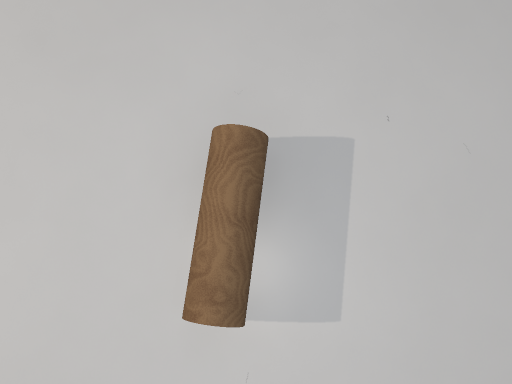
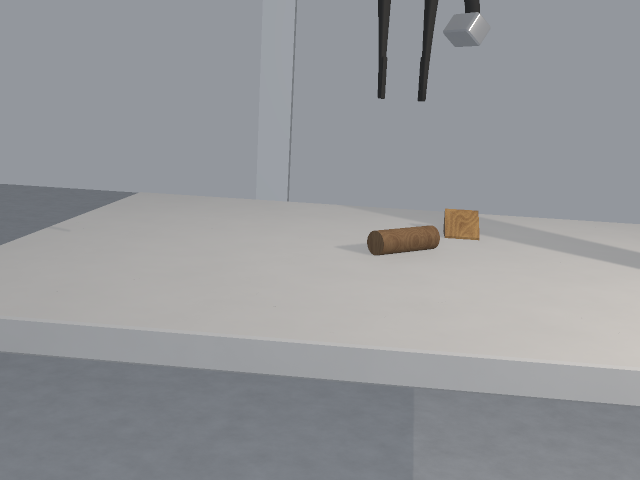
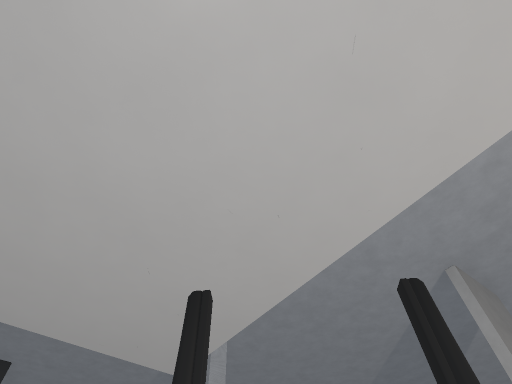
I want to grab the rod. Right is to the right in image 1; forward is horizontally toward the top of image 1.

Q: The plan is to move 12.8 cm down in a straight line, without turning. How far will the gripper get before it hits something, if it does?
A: All the way
